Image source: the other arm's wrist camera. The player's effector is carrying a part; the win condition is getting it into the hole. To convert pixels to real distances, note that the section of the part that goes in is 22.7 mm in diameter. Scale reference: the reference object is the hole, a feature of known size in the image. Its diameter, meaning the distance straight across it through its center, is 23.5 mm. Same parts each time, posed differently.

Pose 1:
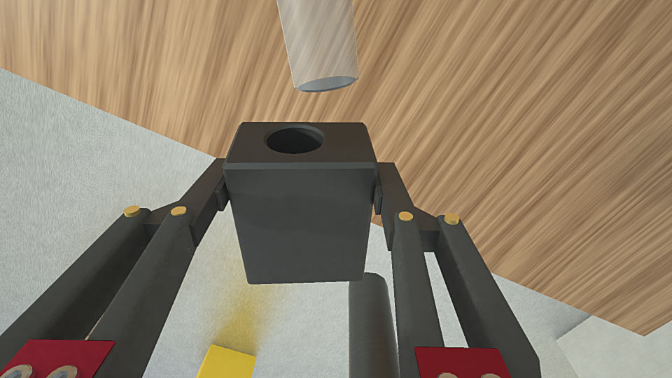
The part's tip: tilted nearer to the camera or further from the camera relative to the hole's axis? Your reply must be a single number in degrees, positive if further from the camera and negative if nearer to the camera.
-6
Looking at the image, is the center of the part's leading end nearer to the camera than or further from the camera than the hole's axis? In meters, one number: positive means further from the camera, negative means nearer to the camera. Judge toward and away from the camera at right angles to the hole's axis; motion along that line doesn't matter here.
-0.0093
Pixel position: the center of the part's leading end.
(326, 83)
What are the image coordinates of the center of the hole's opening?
(294, 137)
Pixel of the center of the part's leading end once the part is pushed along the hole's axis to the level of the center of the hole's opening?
(325, 148)
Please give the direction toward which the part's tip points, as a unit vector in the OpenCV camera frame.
[0.14, 0.85, 0.51]

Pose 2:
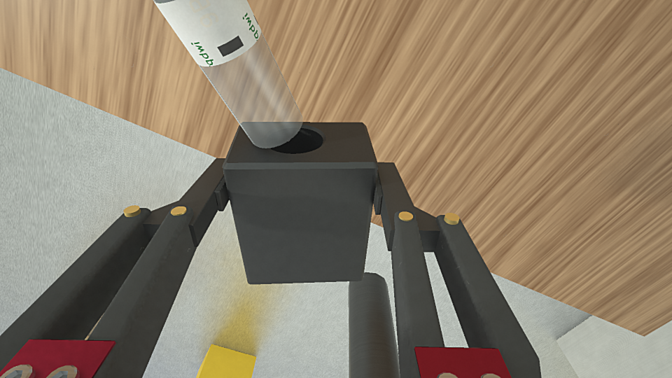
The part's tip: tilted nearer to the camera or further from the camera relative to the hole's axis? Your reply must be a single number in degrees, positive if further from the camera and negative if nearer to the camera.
13
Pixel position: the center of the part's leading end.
(277, 129)
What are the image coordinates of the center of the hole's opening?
(294, 137)
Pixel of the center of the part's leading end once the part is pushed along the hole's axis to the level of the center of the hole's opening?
(278, 138)
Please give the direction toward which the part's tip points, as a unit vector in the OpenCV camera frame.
[0.28, 0.58, 0.76]

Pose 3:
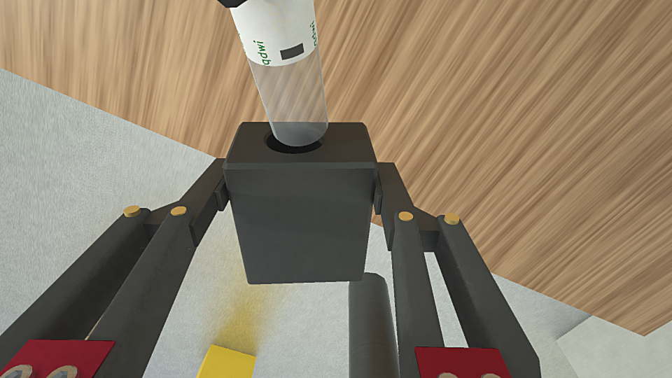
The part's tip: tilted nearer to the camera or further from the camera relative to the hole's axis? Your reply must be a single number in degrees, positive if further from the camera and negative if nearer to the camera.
20
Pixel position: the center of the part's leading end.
(300, 126)
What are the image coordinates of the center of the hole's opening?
(294, 137)
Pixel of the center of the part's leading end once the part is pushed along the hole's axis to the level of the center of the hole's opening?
(301, 137)
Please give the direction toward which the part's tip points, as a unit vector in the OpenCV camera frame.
[0.07, 0.53, 0.84]

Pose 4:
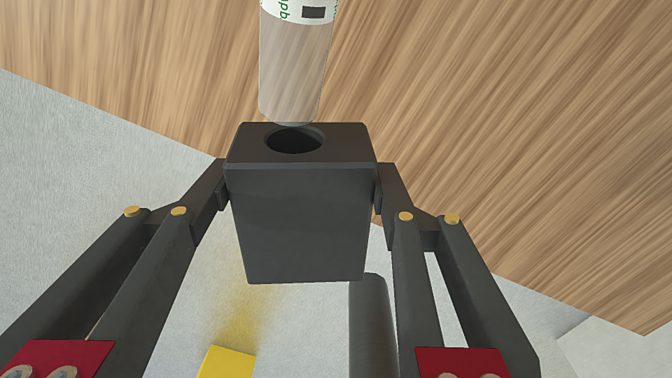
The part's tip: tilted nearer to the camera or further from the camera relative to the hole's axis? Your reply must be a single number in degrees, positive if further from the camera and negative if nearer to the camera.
13
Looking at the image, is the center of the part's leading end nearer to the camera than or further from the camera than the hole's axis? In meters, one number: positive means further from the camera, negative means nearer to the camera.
-0.0012
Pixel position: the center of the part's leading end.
(288, 109)
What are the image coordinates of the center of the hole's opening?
(294, 137)
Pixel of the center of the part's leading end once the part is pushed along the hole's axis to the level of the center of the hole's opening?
(290, 139)
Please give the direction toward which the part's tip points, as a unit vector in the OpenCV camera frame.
[-0.19, 0.65, 0.74]

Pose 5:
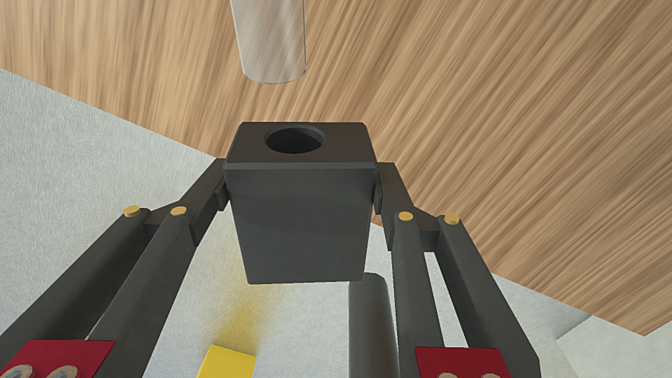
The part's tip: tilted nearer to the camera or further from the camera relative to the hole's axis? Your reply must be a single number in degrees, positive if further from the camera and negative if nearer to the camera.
8
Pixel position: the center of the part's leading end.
(275, 70)
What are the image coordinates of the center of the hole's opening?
(294, 137)
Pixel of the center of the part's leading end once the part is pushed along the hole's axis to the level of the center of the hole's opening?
(280, 138)
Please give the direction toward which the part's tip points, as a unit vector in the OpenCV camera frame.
[-0.03, 0.71, 0.71]
